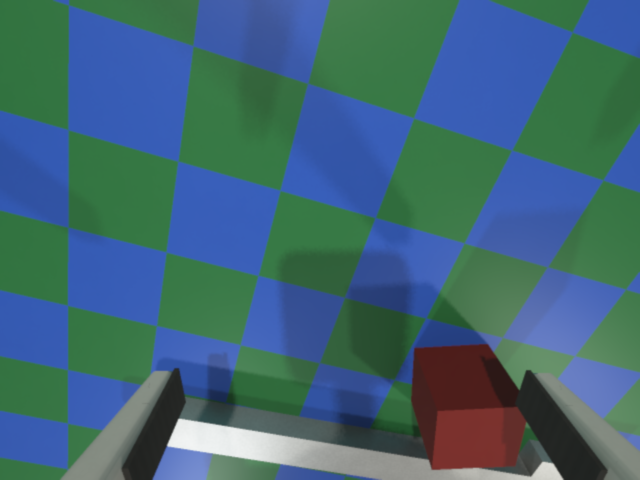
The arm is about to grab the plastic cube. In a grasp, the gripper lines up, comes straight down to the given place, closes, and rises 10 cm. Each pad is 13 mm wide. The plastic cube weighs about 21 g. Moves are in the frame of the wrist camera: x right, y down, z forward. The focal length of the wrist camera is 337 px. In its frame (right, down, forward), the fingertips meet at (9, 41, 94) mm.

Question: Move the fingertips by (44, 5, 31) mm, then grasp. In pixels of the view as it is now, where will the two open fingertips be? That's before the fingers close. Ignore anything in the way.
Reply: (336, 362) and (588, 364)

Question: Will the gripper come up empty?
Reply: No.

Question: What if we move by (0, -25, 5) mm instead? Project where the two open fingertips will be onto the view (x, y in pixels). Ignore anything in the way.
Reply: (189, 293) and (509, 295)

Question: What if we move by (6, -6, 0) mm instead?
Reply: (203, 364) and (539, 365)
